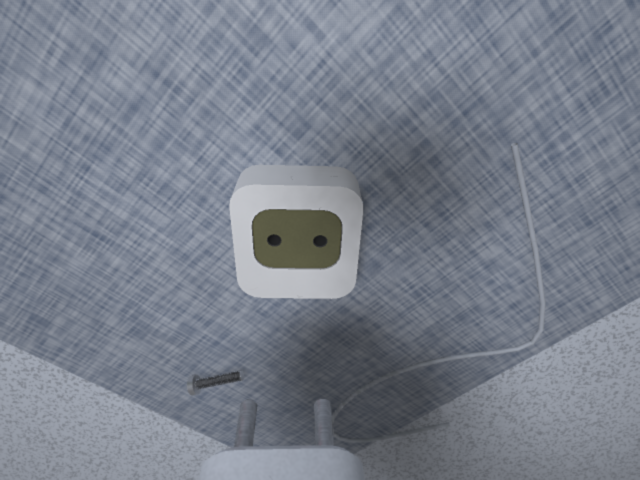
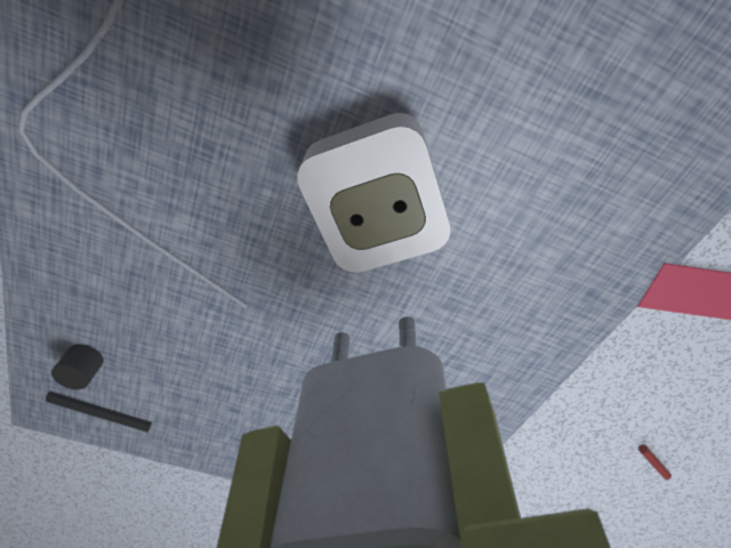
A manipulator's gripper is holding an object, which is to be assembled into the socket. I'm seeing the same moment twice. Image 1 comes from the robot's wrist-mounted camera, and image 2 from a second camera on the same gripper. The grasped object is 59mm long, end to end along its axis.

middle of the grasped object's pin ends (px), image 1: (285, 403)
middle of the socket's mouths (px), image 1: (297, 240)
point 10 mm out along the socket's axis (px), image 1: (296, 254)
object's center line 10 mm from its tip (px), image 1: (284, 439)
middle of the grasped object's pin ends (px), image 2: (373, 329)
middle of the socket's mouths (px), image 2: (378, 213)
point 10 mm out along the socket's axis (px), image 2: (377, 225)
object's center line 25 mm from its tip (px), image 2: (371, 403)
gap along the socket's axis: 74.3 mm
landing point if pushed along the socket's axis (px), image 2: (377, 209)
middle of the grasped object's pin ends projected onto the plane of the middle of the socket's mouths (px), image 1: (296, 244)
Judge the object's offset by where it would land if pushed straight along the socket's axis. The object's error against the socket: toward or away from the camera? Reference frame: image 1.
Away
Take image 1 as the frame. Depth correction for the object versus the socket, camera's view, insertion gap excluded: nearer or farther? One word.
nearer
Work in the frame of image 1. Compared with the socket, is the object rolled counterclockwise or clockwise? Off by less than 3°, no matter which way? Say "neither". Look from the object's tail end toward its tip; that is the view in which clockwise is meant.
neither
